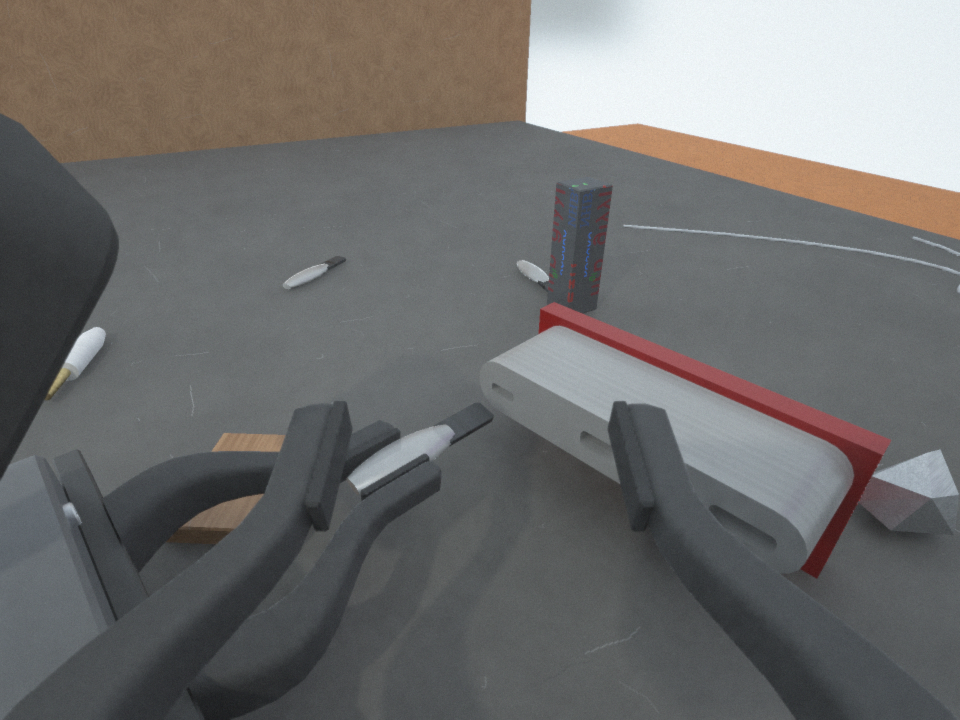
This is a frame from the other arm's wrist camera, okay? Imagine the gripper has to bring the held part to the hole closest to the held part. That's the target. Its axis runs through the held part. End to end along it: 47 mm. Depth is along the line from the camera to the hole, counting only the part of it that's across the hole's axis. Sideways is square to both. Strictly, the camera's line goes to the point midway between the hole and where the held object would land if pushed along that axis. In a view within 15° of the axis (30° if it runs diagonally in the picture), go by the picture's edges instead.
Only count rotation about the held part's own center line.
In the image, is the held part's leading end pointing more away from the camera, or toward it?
away
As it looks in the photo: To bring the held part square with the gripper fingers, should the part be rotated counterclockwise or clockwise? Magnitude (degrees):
counterclockwise, 9°
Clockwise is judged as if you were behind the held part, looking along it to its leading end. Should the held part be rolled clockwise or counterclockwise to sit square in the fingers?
counterclockwise
